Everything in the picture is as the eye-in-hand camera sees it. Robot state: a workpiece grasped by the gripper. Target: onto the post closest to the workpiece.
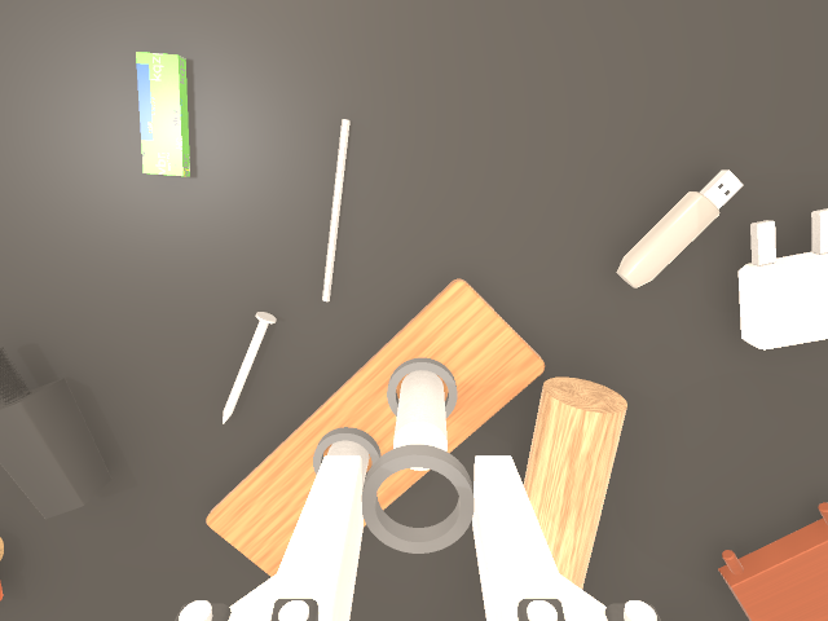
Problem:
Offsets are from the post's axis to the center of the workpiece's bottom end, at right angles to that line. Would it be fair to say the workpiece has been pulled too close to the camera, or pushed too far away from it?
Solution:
pulled
